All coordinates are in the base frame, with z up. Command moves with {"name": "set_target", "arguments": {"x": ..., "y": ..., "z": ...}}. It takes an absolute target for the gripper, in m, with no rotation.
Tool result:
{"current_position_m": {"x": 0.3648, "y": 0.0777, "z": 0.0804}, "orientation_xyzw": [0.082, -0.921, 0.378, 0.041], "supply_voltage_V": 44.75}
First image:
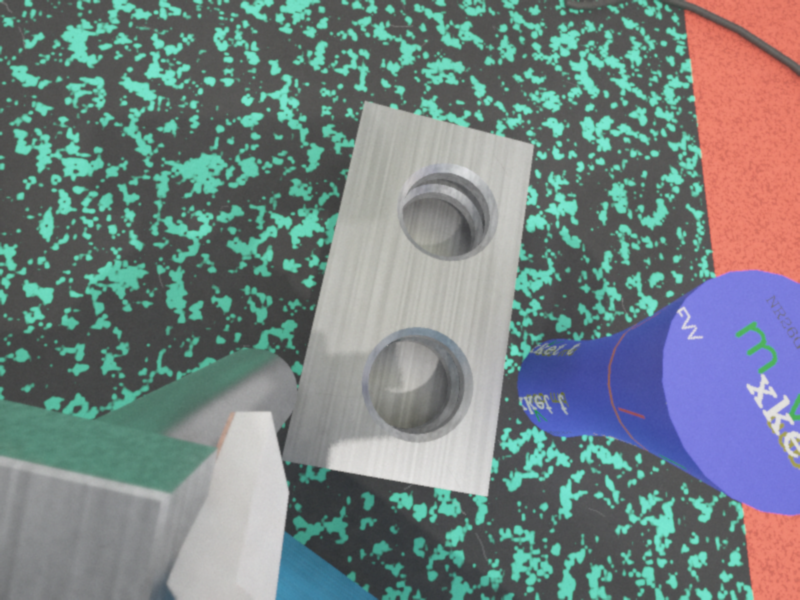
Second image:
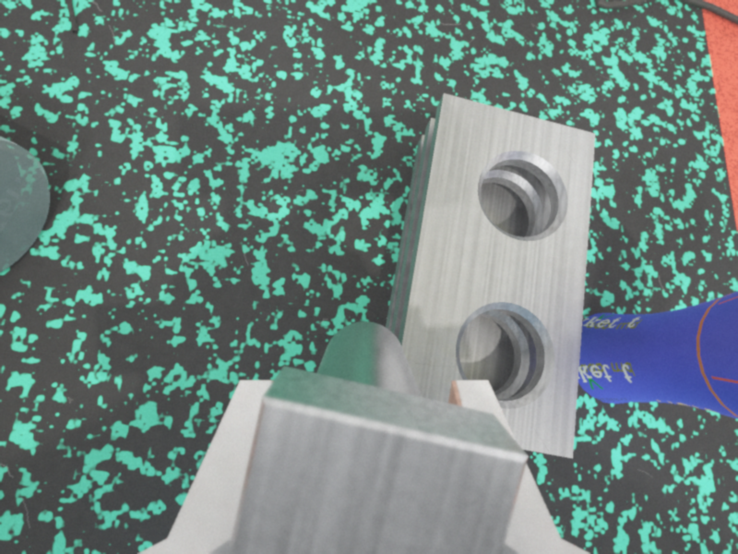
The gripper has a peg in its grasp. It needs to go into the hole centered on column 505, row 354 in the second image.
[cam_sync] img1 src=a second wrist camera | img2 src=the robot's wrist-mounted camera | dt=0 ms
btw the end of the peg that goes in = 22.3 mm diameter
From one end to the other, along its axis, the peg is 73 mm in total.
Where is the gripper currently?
{"x": 0.3648, "y": 0.0777, "z": 0.0804}
